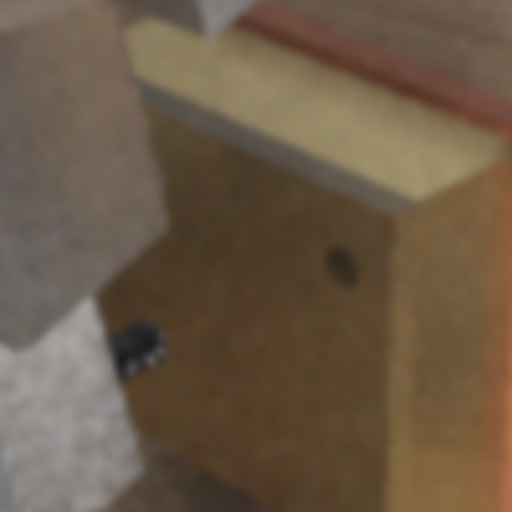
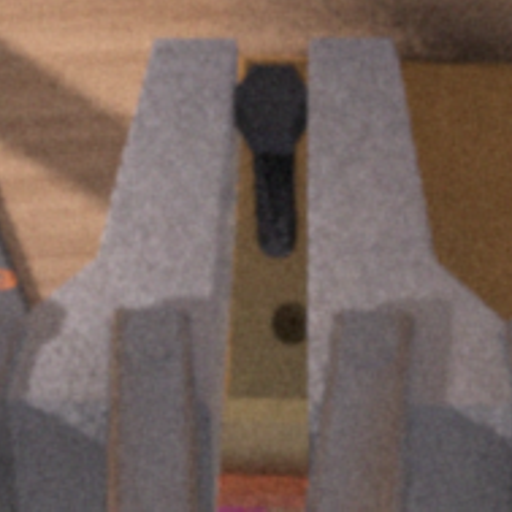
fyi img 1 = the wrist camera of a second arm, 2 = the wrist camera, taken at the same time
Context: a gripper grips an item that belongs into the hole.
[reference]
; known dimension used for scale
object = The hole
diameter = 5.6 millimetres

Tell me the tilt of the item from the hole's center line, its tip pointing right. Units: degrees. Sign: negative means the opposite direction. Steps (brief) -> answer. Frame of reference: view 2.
Tip at x=277, y=239
30 mm back along its center line: x=271, y=95
If it were straight, that would be at x=282, y=94
The difference has a component of 10.9 px left
At about 9.5 px/mm, that's 10.9 / 9.5 = 1.1 mm
Its tail end leans asin(1.1 / 30) = 2° that way, so its tip points right
So: 2

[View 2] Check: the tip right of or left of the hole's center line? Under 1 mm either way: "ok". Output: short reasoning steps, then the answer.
Tip at x=277, y=239, hole at x=291, y=323
Gap along the axis ≈ 31.2 mm
Pushed straight in, it lands at x=272, y=359
Its miss has a component of 17.1 px left
Scale that way ≈ 7.5 px/mm
Offset = 17.1 / 7.5 = 2.3 mm
So: left

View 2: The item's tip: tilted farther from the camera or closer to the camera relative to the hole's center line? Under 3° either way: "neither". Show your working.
If it were straight, the item would be seen about 27° from end-on
It's seen about 27° from end-on
Its tail end leans 27 - 27 = 0°
So: neither

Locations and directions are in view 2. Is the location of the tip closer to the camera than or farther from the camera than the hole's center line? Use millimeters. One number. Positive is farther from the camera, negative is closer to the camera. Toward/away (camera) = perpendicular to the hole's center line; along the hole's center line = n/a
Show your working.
View 2: tip at x=277, y=239, hole at x=291, y=323
View 1: tip at x=152, y=340, hole at x=341, y=266
Let g be the gap along the axis, d the offset away from view 2's camera, and s the offset to the right in view 2
s ≈ -2.3 mm
In view 2 it looks 8.4 mm out along the axis: 0.41 g + 0.91 d + 0.01 s = 8.4
In view 1 it looks 21.4 mm out along the axis: 0.78 g + 0.4 d + 0.48 s = 21.4
Solving: g = 31.3 mm, d = -4.9 mm
So: -4.9
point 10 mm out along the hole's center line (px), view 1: x=279, y=297
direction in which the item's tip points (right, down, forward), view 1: [0.71, -0.49, 0.50]
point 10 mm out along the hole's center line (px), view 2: x=293, y=287
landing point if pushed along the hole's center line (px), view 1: x=356, y=237

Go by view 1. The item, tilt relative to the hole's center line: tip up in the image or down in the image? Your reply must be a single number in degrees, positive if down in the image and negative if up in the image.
-1
